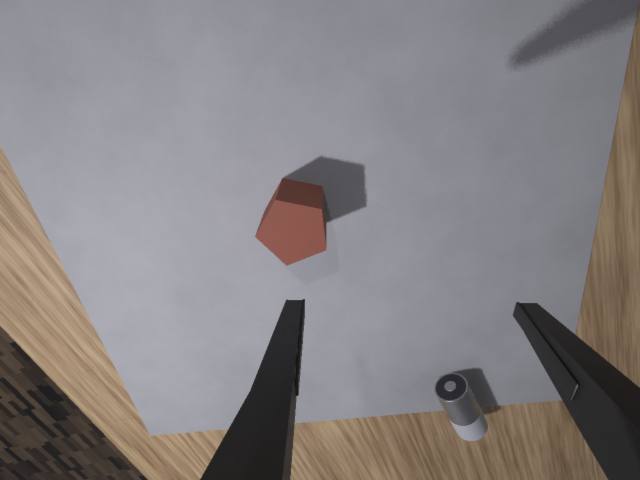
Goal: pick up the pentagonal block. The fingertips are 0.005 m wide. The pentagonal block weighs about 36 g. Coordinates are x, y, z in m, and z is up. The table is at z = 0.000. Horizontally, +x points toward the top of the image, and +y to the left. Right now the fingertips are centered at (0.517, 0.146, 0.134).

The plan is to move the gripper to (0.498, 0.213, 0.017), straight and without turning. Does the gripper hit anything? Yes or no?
Yes

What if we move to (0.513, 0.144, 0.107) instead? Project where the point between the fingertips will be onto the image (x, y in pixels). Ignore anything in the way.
(398, 269)

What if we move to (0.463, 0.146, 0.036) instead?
(367, 280)

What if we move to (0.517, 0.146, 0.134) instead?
(409, 305)

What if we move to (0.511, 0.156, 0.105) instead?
(364, 272)

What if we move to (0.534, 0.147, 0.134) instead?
(411, 255)

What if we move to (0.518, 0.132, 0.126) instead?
(448, 288)

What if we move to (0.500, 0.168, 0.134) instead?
(332, 348)

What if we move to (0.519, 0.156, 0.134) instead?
(376, 299)
